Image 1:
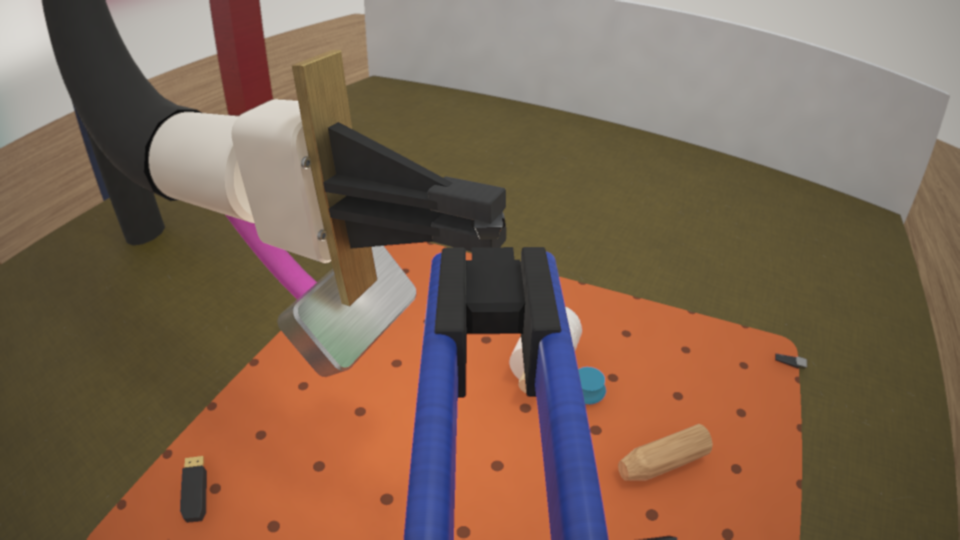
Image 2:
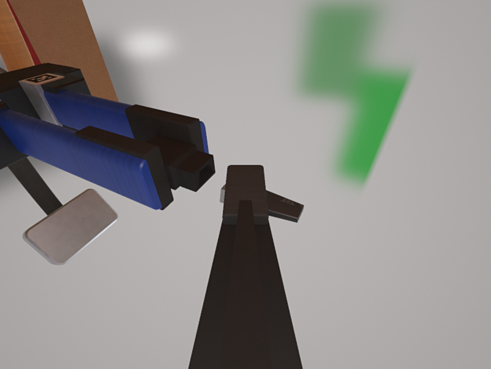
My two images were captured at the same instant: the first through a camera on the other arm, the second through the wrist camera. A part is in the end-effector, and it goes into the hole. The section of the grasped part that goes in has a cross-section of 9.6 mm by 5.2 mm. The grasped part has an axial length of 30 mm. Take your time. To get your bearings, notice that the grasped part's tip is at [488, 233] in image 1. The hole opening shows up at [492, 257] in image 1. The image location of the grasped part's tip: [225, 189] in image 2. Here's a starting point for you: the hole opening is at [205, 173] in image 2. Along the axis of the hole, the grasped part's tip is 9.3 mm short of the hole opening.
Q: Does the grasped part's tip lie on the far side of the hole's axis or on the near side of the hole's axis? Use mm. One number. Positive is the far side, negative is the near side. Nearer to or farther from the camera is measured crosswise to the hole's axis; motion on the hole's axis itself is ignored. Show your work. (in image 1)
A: Image 1: tip at [488, 233], hole at [492, 257]
Image 2: tip at [225, 189], hole at [205, 173]
Let g be the gap along the axis, d the offset away from image 1's camera, and s the offset to the right in image 1
s ≈ -0.8 mm
In image 1 it looks 8.5 mm out along the axis: 0.57 g - 0.82 d = 8.5
In image 2 it looks 9.0 mm out along the axis: 0.86 g - 0.34 d + 0.39 s = 9.0
Solving: g = 9.3 mm, d = -3.9 mm
Final answer: -3.9
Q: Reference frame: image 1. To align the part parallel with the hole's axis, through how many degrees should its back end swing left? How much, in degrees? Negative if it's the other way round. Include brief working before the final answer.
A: Tip at [488, 233]
10 mm back along its center line: [488, 218]
If it were straight, that would be at [487, 218]
The difference has a component of 0.3 px right
At about 2.79 px/mm, that's 0.3 / 2.79 = 0.1 mm
Its back end leans asin(0.1 / 10) = 1° that way, so its tip points left
Final answer: +1
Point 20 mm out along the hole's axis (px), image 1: [490, 226]
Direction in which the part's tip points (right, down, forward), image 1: [-0.02, 0.57, -0.82]
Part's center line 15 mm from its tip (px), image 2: [261, 200]
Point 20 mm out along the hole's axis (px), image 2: [251, 188]
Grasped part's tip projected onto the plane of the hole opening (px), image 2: [205, 182]
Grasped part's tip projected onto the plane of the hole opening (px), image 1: [489, 248]
